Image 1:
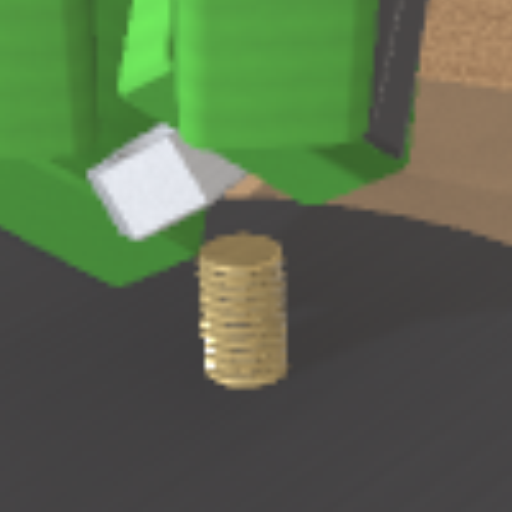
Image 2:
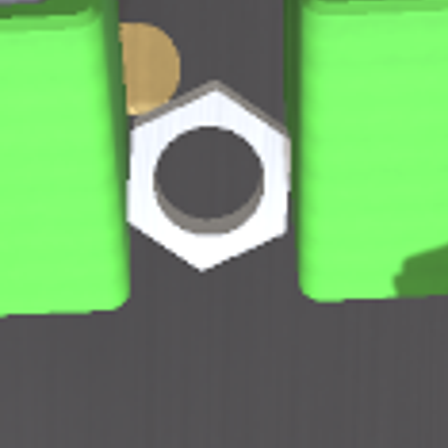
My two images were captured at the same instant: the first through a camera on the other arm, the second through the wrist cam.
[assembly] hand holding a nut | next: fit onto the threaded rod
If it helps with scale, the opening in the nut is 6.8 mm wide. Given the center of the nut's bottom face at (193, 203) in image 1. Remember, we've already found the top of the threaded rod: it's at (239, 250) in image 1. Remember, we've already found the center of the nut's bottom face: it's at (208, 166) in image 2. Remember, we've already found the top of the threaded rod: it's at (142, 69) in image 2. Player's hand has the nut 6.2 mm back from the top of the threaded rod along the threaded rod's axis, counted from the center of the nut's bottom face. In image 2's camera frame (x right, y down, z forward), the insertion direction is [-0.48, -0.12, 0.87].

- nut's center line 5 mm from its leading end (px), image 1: (154, 137)
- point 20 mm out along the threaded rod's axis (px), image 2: (315, 74)
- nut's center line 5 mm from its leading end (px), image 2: (209, 181)
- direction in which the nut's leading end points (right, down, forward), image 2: [0.03, -0.24, 0.97]
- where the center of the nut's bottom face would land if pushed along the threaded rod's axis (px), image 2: (160, 161)
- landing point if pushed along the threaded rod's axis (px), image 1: (198, 287)
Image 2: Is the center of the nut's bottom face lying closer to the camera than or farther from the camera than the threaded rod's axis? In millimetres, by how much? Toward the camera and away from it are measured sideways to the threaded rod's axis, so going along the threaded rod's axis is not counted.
farther, 1.8 mm
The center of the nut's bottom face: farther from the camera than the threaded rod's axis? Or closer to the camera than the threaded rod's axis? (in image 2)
farther
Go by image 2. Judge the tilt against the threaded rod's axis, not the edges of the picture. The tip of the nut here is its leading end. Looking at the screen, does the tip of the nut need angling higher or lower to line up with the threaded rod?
Lower
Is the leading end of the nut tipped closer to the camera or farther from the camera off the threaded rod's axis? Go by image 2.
farther
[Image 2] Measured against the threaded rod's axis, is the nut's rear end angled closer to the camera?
yes
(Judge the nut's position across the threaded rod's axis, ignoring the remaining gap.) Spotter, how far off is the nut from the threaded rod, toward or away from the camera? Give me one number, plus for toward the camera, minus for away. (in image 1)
+5.4 mm
